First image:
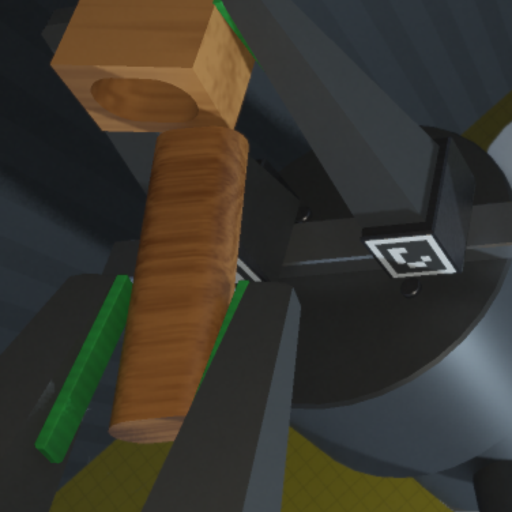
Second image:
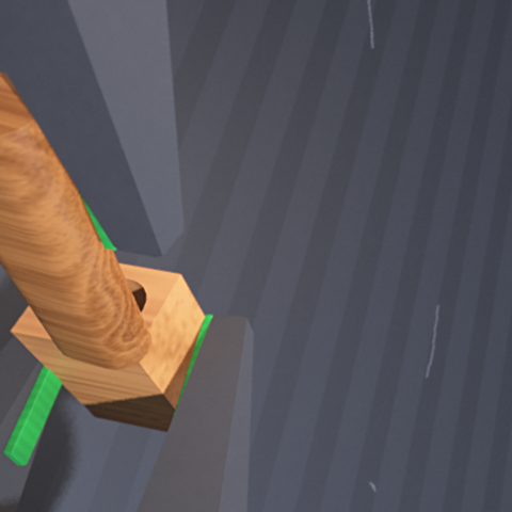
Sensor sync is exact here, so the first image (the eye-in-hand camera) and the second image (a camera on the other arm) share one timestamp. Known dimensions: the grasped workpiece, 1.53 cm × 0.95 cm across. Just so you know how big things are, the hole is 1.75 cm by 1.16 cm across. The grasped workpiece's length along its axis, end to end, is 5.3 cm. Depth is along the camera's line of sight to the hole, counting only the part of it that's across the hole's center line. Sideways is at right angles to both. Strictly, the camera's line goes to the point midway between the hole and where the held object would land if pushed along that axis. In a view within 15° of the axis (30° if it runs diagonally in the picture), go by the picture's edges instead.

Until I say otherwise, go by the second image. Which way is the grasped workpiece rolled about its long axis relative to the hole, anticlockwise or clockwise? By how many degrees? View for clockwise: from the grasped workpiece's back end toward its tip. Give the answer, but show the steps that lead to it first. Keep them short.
Across its tip, its midline runs from [88, 363] to [119, 317]
Matched to the hole, that would run from [89, 363] to [118, 316]
So it's rolled about 1° clockwise
Answer: Clockwise, 1°

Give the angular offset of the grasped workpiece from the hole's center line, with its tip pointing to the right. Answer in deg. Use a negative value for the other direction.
-5

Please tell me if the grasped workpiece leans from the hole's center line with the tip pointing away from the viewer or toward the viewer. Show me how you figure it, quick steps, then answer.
If it were straight, the grasped workpiece would be seen about 42° from end-on
It's seen about 34° from end-on
Its back end leans 42 - 34 = 8° toward the viewer, so its tip points away from the viewer
Answer: Away

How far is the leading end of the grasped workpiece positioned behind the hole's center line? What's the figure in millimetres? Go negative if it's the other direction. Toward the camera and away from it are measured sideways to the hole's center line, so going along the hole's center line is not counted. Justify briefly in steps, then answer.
The second image: tip at [104, 339], hole at [97, 302]
The first image: tip at [202, 144], hole at [145, 101]
Let g be the gap along the axis, d the offset away from the second image's camera, and s the offset to the right in the second image
s ≈ -2.9 mm
In the second image it looks -5.8 mm out along the axis: 0.7 g + 0.72 d + 0.01 s = -5.8
In the first image it looks 10.8 mm across the axis (right is positive): -1.0 d - 0.02 s = 10.8
Solving: g = 2.8 mm, d = -10.7 mm
Answer: -10.7
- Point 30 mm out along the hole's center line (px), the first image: [87, 253]
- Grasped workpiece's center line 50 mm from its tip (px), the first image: [167, 412]
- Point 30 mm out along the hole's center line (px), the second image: [8, 183]
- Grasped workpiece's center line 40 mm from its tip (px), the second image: [14, 177]
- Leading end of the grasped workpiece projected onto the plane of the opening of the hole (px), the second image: [111, 348]
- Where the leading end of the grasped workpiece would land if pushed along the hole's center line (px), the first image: [206, 132]

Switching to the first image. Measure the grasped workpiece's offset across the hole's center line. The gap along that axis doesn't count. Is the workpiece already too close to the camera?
No

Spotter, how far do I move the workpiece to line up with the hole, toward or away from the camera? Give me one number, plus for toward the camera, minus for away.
+3.0 mm
